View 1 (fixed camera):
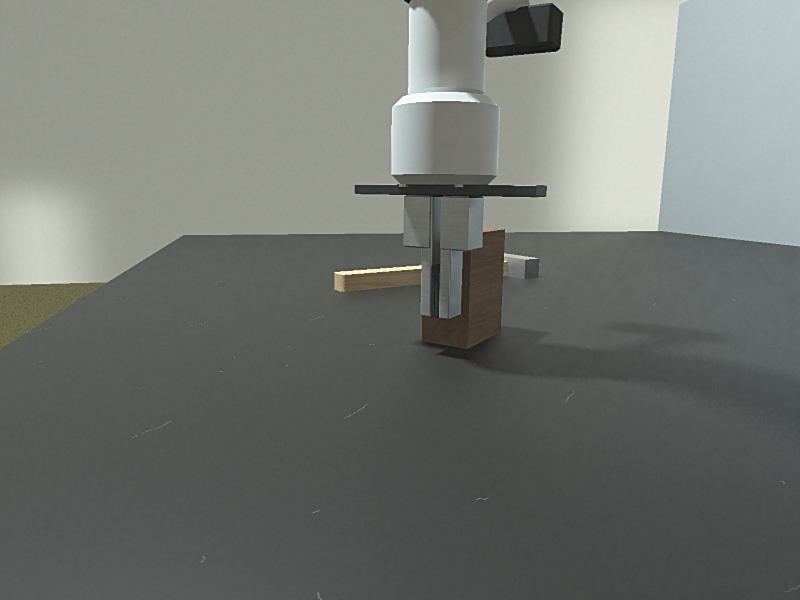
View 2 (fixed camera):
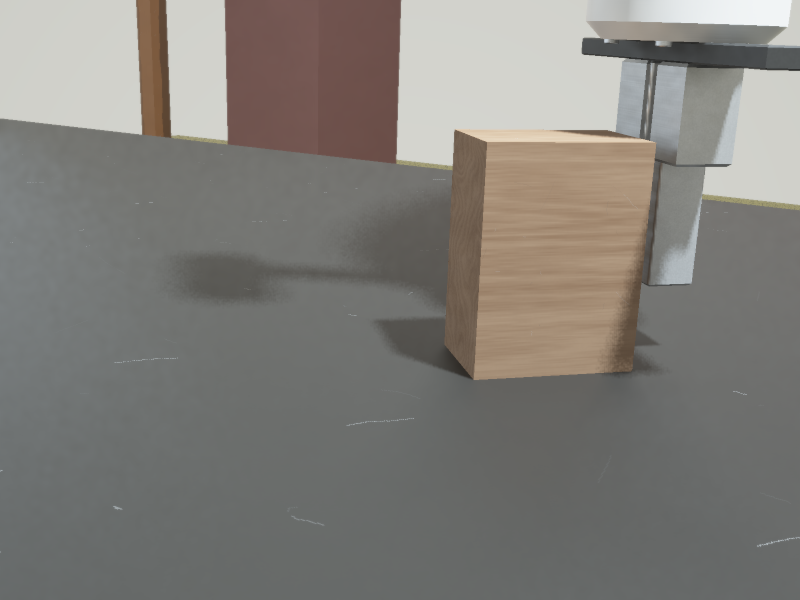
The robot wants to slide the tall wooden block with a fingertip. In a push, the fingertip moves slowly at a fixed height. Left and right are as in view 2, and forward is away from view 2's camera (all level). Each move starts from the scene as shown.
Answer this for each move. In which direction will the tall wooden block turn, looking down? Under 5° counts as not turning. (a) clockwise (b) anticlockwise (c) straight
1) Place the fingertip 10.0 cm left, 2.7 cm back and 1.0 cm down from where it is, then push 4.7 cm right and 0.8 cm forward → c
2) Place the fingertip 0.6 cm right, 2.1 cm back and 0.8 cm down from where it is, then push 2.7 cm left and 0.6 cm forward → c
